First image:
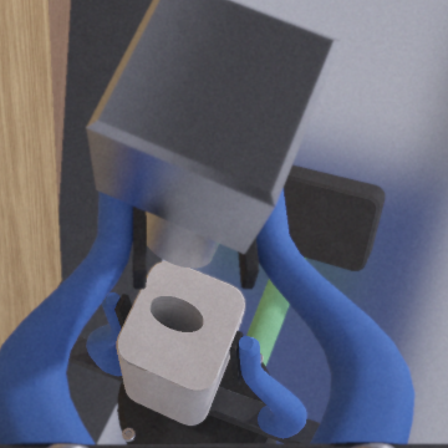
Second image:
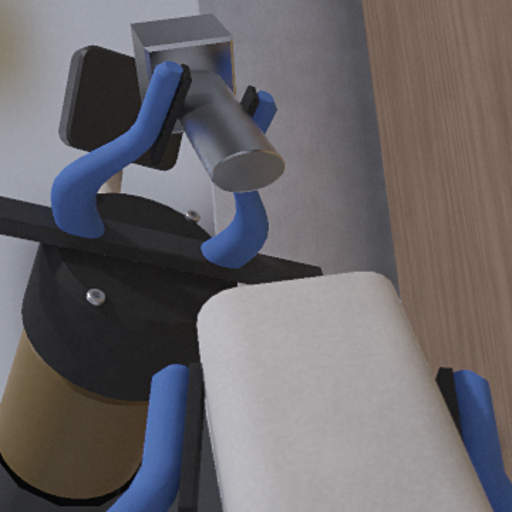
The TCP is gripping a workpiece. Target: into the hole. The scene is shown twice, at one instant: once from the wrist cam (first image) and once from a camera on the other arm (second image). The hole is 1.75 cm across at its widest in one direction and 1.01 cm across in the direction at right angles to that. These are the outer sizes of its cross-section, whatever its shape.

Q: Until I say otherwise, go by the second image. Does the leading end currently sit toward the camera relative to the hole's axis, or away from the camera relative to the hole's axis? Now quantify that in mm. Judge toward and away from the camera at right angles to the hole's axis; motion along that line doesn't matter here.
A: Away, 3.0 mm

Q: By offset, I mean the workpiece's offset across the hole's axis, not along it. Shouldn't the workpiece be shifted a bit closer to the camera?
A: Yes

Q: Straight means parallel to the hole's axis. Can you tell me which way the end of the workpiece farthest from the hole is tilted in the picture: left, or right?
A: Left

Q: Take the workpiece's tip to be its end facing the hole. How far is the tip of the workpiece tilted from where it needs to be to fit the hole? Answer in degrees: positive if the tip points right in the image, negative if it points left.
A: +8°

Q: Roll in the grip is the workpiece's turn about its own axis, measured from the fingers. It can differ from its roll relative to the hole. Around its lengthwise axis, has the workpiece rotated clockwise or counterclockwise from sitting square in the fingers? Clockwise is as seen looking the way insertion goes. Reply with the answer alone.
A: Clockwise

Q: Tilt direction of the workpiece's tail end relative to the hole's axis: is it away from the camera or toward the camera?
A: Away

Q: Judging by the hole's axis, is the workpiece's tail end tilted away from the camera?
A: Yes

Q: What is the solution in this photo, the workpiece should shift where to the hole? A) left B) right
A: B

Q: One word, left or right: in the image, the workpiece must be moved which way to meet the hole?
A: right
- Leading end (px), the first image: [177, 244]
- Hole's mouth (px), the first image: [176, 313]
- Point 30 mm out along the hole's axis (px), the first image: [178, 277]
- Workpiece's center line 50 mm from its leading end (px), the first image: [196, 168]
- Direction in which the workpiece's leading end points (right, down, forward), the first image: [-0.02, 0.33, 0.94]
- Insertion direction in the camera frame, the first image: [0.02, 0.49, 0.87]
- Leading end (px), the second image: [248, 172]
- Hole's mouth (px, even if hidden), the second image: [310, 347]
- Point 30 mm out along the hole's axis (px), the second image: [276, 238]
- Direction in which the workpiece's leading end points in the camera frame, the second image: [0.28, 0.61, -0.74]
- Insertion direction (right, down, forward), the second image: [0.18, 0.74, -0.65]
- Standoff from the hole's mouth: 58.3 mm
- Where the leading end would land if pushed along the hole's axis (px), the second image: [306, 361]
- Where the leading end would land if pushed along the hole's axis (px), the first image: [174, 324]

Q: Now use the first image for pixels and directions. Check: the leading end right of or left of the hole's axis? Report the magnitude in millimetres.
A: Left, 0.5 mm

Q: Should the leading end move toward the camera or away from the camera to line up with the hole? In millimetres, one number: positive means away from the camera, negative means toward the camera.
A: 3.3

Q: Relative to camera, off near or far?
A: Near
